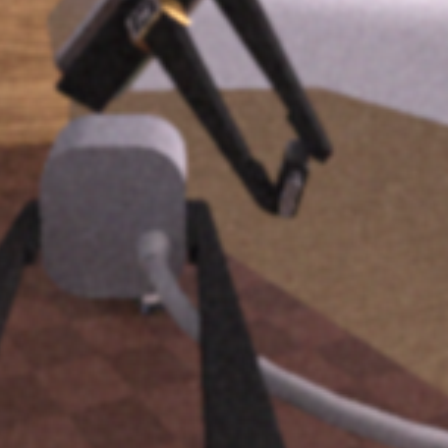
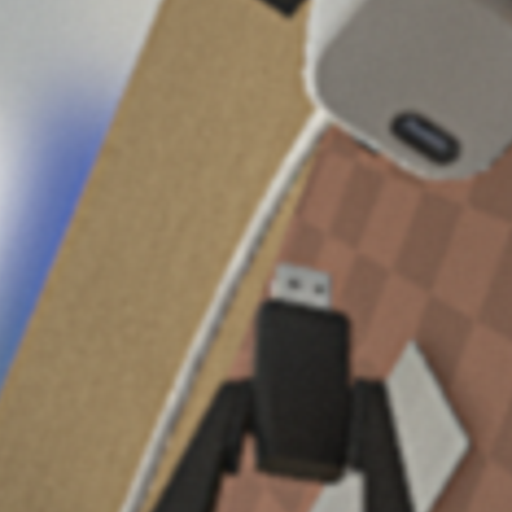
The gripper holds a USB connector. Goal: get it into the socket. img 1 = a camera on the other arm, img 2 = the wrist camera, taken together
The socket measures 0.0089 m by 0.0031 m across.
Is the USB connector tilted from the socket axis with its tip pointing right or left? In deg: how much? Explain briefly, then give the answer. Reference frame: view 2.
Tip at x=303, y=272
20 mm back along its center line: x=302, y=400
If it were straight, that would be at x=296, y=376
The difference has a component of 4.6 px right
At about 7.96 px/mm, that's 4.6 / 7.96 = 0.6 mm
Its back end leans asin(0.6 / 20) = 2° that way, so its tip points left
Answer: 2° left
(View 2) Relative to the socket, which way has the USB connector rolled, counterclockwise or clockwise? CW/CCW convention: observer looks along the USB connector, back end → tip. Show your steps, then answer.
Across its tip, its midline runs from x=275, y=266 to x=331, y=278
Matched to the socket, that would run from x=279, y=262 to x=327, y=282
So it's rolled about 15° counterclockwise
Answer: Counterclockwise
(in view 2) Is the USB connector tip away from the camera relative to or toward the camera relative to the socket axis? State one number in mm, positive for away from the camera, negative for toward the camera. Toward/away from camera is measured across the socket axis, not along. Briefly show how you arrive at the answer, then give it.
View 2: tip at x=303, y=272, socket at x=426, y=138
View 1: tip at x=289, y=199, socket at x=156, y=204
Let g be the gap along the axis, d the offset away from view 2's camera, and s the offset to the right in view 2
s ≈ -16.5 mm
In view 2 it looks 17.2 mm out along the axis: 0.55 g + 0.83 d + 0.08 s = 17.2
In view 1 it looks 2.3 mm out along the axis: 0.47 g - 0.5 d - 0.73 s = 2.3
Solving: g = 1.8 mm, d = 21.1 mm
Answer: 21.1
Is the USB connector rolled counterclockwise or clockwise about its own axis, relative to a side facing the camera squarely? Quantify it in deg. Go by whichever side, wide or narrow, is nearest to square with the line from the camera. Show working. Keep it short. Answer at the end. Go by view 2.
Across its tip, its midline runs from x=275, y=266 to x=331, y=278
Square to the camera, that would run from x=274, y=272 to x=333, y=272
So it's rolled about 20° clockwise
Answer: 20° clockwise
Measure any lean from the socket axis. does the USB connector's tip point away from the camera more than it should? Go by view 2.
no
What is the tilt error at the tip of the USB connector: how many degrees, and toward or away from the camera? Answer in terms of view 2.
14° toward the camera
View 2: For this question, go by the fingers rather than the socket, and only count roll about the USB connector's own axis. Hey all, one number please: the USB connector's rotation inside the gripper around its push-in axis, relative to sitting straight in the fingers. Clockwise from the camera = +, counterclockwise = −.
24°
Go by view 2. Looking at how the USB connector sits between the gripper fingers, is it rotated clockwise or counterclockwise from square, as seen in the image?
Clockwise
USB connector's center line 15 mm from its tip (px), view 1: x=291, y=178
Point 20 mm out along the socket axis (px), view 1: x=158, y=161
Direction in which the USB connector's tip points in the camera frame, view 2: [-0.04, -0.71, 0.71]
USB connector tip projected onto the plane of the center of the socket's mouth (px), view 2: x=304, y=265
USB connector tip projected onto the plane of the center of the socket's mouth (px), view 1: x=290, y=203
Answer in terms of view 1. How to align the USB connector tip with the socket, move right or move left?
Left
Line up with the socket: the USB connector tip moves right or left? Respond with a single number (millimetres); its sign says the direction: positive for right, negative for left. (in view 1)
-26.7
